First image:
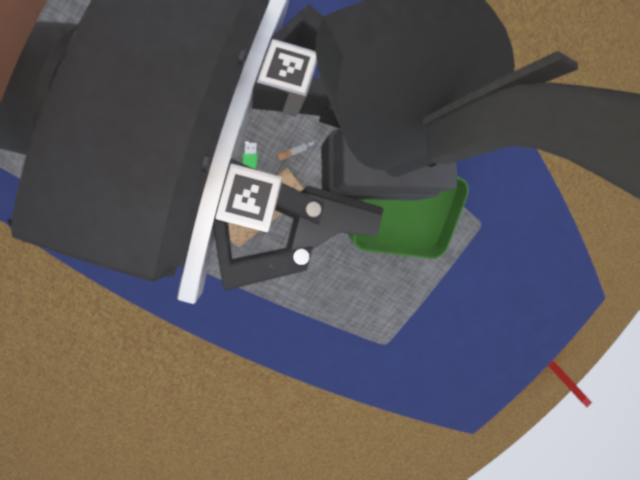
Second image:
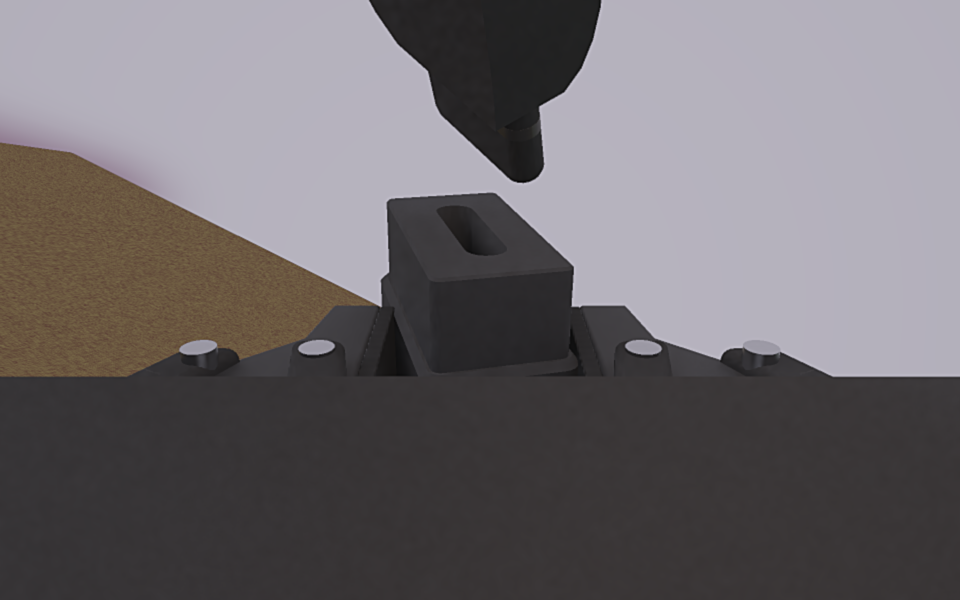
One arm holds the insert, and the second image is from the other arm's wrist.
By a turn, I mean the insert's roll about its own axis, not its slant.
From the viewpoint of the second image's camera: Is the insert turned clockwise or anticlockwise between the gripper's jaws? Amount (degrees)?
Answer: 20.3° anticlockwise
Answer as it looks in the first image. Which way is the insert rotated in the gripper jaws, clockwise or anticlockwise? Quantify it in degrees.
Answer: 20.3° anticlockwise
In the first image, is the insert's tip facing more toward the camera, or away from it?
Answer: Away
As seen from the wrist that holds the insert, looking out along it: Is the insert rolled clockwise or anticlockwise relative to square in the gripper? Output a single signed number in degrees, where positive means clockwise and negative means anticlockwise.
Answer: -20.3
